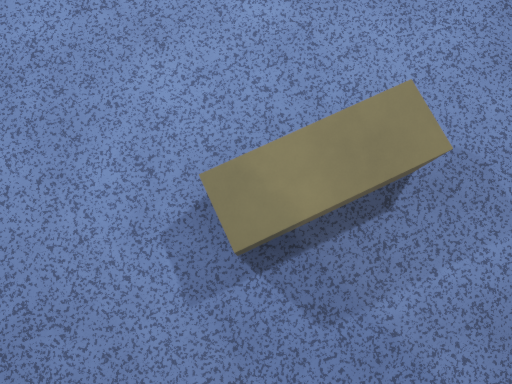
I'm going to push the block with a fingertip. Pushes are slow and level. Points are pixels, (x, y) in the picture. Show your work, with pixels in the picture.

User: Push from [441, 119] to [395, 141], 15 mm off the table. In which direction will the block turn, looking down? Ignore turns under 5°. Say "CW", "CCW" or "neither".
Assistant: Center of mass: [319, 173]
The line of the push goes through the center of mass.
That leaves almost no lever to turn it.
Answer: neither
